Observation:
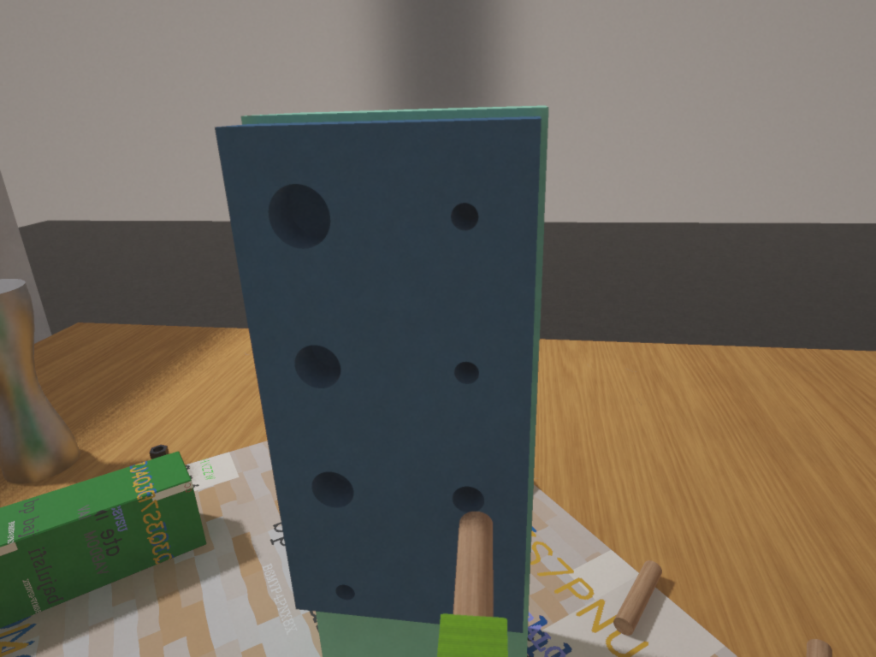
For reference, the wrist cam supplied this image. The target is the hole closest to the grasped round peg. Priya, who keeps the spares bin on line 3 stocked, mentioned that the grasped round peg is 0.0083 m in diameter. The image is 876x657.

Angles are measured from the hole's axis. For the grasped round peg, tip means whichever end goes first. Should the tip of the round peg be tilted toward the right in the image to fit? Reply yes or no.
yes

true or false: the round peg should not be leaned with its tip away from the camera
false

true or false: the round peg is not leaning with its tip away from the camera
true

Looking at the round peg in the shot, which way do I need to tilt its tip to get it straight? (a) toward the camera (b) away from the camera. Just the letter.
b

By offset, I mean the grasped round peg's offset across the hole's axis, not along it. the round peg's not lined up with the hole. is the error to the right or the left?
to the right

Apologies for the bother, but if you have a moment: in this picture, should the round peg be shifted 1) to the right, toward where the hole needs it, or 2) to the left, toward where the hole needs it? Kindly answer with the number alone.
2
